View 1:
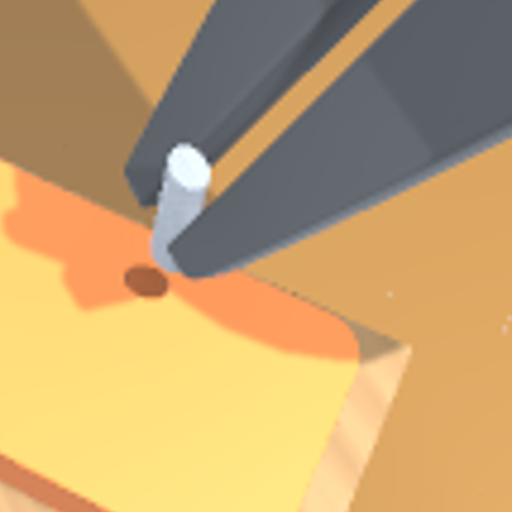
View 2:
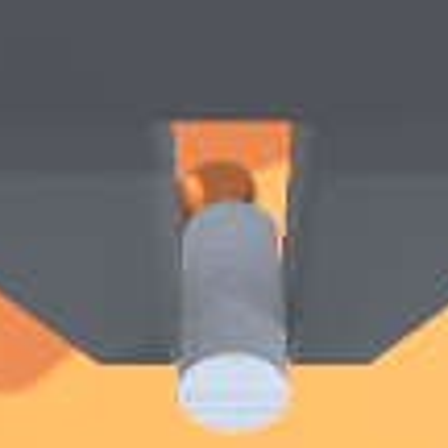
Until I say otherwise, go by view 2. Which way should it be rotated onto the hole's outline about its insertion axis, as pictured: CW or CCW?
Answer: CCW
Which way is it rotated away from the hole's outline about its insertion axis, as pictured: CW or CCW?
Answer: CW
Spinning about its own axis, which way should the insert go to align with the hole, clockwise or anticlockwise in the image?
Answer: It should go anticlockwise.
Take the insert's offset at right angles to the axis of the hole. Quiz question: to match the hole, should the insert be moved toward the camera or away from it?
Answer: Away from it
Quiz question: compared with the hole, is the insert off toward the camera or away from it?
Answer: Toward it
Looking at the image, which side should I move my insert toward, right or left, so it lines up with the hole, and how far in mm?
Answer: Left, 3 mm
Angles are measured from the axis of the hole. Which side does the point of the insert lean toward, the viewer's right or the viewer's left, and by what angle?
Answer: The viewer's left, 6°
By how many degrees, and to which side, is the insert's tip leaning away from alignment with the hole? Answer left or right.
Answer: 6 degrees, left
